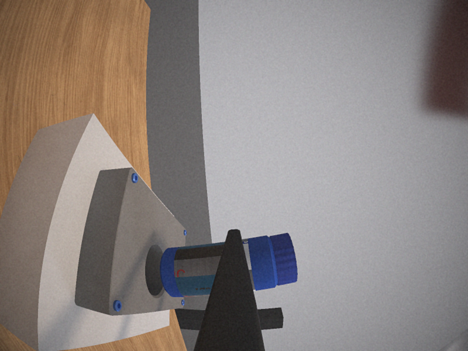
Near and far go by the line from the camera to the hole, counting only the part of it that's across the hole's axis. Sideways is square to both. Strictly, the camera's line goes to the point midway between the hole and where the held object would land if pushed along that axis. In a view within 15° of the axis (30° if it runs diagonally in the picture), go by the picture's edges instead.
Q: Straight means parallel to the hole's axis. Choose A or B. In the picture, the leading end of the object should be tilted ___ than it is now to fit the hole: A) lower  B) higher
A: B

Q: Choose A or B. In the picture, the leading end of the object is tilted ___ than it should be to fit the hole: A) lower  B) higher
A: A

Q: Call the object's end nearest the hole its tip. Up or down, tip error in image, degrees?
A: Down 5°

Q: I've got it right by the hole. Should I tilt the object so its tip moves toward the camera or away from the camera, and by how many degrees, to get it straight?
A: Tip toward the camera, 3°

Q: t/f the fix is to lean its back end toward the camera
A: false
